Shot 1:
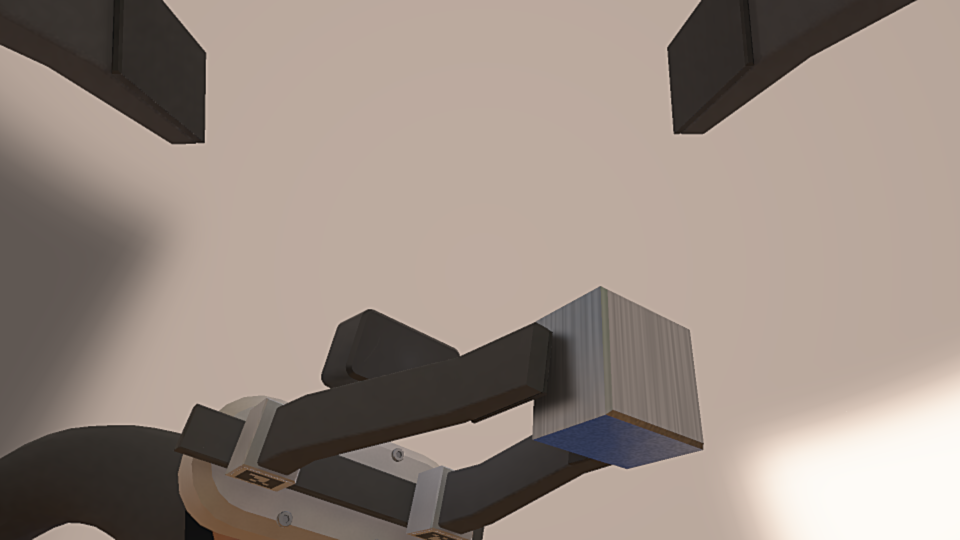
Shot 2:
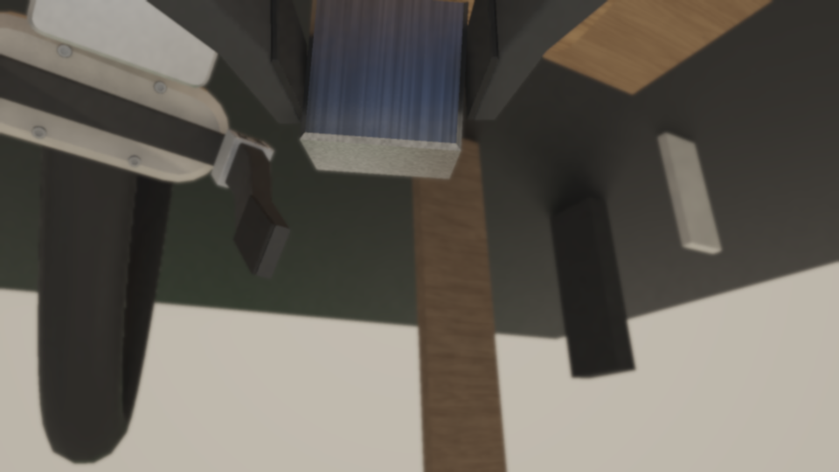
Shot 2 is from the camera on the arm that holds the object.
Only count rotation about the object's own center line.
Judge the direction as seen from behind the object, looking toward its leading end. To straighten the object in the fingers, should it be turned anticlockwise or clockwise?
anticlockwise
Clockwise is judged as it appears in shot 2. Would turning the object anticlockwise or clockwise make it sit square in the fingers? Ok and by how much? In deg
anticlockwise, 6 degrees
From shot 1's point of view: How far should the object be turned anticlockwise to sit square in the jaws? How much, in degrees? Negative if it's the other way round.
-6
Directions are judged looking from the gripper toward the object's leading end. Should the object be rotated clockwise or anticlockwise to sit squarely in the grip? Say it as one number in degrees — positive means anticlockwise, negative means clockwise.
6
